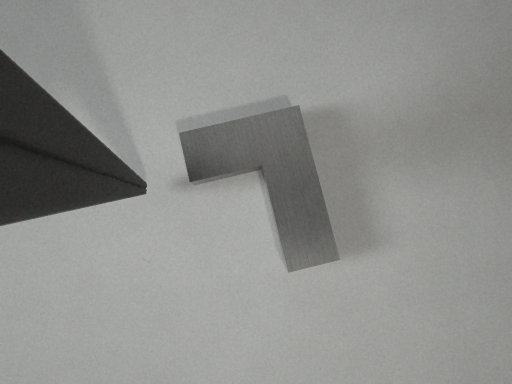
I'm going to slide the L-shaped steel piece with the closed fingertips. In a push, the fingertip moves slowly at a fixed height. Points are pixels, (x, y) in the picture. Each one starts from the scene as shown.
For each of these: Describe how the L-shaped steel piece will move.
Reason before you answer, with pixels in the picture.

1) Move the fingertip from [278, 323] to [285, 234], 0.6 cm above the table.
Center of mass: [269, 176]
Looking along the push, its line passes 1.2 cm right of the center of mass.
Pushing on the right turns it counterclockwise.
Answer: It slides, and turns counterclockwise by about 10° (seen from above).

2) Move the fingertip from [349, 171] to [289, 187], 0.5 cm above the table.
Center of mass: [269, 176]
Looking along the push, its line passes 1.0 cm left of the center of mass.
Pushing on the left turns it clockwise.
Answer: It slides, and turns clockwise by about 10° (seen from above).

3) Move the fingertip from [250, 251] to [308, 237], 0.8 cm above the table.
Center of mass: [269, 176]
Looking along the push, its line passes 4.0 cm right of the center of mass.
Pushing on the right turns it counterclockwise.
Answer: It slides, and turns counterclockwise by about 20° (seen from above).

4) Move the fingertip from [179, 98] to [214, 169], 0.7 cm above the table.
Center of mass: [269, 176]
Looking along the push, its line passes 2.7 cm right of the center of mass.
Pushing on the right turns it counterclockwise.
Answer: It slides, and turns counterclockwise by about 20° (seen from above).

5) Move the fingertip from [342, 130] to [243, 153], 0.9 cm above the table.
Center of mass: [269, 176]
Looking along the push, its line passes 1.7 cm right of the center of mass.
Pushing on the right turns it counterclockwise.
Answer: It slides, and turns counterclockwise by about 35° (seen from above).

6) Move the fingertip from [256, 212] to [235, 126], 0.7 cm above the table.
Center of mass: [269, 176]
Looking along the push, its line passes 1.3 cm left of the center of mass.
Pushing on the left turns it clockwise.
Answer: It slides, and turns clockwise by about 20° (seen from above).

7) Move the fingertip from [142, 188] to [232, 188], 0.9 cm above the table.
Center of mass: [269, 176]
Looking along the push, its line passes 0.7 cm right of the center of mass.
The fingertip meets that side 36° from head-on, so it slides along it, and the force ends up near the center of mass.
Answer: It slides along with almost no turn.

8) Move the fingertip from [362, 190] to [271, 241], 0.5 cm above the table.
Center of mass: [269, 176]
Looking along the push, its line passes 3.4 cm left of the center of mass.
Pushing on the left turns it clockwise.
Answer: It slides, and turns clockwise by about 35° (seen from above).
